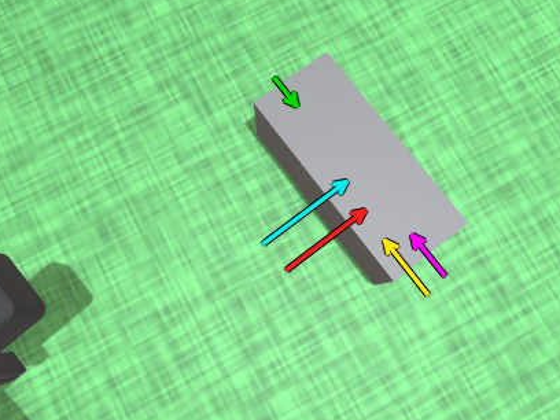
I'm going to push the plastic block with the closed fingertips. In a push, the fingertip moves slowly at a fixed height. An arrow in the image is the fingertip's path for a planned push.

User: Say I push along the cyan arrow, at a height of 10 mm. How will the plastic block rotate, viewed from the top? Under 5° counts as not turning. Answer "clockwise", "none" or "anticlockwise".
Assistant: none
